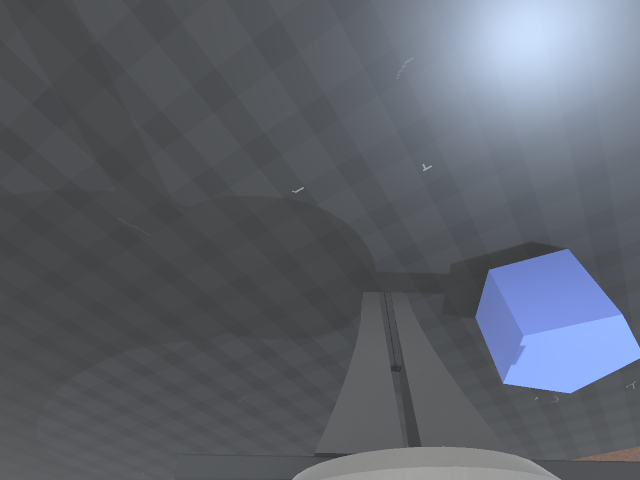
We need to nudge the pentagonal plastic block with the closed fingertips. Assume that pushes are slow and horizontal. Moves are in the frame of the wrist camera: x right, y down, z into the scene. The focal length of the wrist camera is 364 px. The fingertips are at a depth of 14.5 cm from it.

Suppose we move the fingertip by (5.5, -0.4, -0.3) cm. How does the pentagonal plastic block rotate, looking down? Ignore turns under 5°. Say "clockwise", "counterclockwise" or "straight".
clockwise

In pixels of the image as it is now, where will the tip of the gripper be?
(525, 286)

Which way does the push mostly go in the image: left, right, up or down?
right

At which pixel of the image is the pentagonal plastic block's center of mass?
(548, 322)

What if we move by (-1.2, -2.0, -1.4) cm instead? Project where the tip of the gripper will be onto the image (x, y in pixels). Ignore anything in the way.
(356, 244)
